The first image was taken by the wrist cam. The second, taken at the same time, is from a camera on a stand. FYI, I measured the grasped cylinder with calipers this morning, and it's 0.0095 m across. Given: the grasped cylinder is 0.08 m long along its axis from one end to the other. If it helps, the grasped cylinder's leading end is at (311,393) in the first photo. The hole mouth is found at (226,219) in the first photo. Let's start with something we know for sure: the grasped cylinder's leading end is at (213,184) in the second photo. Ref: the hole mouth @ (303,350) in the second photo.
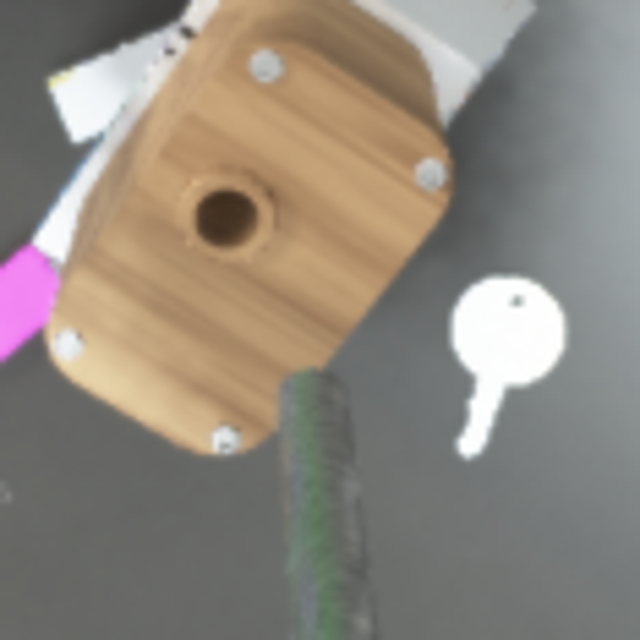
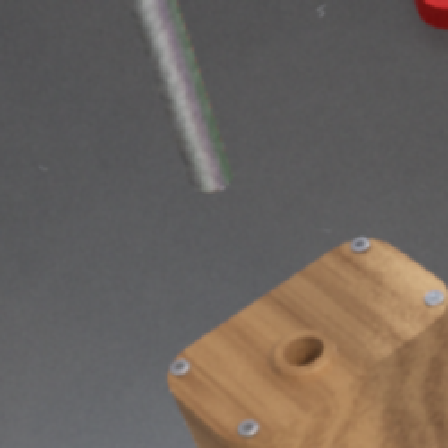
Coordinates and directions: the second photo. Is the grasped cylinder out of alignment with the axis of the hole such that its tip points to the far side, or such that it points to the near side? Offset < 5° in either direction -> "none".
Near side
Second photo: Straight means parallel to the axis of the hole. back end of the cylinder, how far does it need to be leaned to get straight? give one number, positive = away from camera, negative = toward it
-9°
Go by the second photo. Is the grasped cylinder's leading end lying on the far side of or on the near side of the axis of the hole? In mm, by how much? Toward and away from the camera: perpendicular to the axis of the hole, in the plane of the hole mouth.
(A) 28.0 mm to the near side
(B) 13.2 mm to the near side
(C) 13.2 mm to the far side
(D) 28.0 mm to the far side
C
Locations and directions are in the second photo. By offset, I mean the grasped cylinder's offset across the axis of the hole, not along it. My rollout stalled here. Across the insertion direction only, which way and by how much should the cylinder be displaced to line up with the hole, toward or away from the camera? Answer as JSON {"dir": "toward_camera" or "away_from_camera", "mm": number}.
{"dir": "toward_camera", "mm": 13.2}
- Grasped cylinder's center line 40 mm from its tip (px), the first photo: (332,600)
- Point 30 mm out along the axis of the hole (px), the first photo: (218,304)
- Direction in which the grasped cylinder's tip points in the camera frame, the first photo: [-0.08, -0.55, 0.83]
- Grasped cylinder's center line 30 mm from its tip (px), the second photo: (168,50)
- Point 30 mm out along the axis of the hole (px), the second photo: (267,250)
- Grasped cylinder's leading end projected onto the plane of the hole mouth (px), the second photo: (266,324)
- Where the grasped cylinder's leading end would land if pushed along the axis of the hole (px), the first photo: (309,266)
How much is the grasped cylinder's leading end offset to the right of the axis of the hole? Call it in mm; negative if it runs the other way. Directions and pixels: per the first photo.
+12.7
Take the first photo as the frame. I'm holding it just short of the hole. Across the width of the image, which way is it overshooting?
To the right.
